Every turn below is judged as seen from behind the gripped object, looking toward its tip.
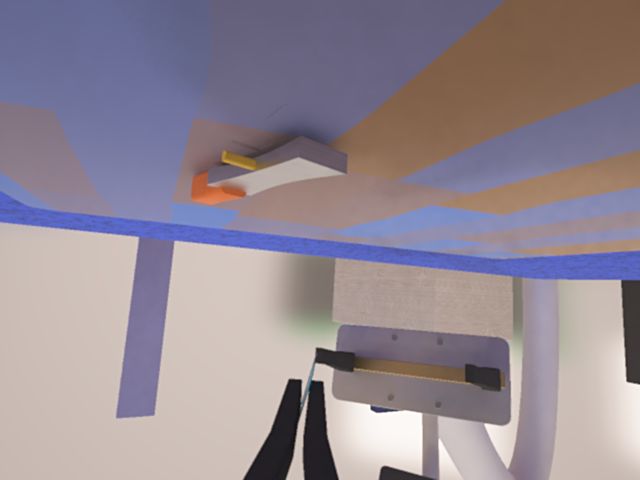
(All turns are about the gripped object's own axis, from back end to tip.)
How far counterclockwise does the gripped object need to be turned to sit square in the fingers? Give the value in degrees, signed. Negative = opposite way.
14
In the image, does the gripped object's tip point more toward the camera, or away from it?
Away
